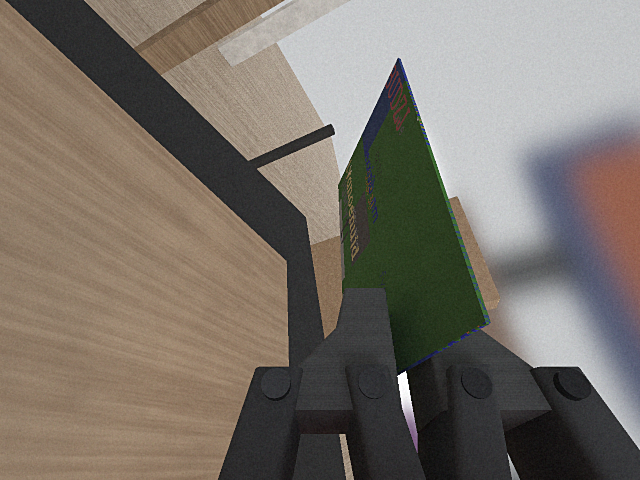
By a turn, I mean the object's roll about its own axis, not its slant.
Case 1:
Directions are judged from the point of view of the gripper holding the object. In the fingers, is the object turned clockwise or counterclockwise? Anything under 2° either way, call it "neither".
clockwise

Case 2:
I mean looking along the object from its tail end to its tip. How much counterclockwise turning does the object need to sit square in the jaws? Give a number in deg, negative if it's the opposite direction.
17

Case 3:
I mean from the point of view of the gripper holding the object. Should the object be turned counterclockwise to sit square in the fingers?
yes

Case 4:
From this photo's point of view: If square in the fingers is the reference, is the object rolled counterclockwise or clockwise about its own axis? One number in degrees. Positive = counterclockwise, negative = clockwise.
-17
